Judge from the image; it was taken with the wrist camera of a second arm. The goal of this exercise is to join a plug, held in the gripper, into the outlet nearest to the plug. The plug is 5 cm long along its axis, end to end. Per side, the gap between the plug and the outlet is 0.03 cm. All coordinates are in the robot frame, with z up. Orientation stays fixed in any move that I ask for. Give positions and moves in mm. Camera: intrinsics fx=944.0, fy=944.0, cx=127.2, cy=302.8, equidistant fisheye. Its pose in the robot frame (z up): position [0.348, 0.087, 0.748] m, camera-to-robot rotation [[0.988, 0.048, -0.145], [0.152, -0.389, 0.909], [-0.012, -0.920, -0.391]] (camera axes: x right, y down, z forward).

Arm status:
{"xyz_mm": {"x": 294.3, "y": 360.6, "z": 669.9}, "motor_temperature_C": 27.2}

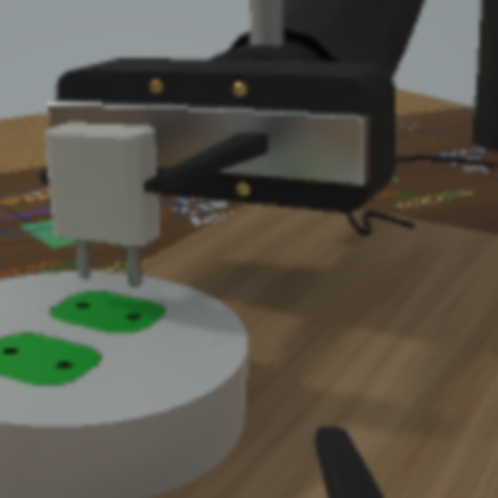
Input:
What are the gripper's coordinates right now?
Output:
{"x": 294.3, "y": 360.6, "z": 669.9}

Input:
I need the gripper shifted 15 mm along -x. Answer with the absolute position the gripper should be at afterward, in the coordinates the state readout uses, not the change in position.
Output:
{"x": 279.3, "y": 360.6, "z": 669.9}
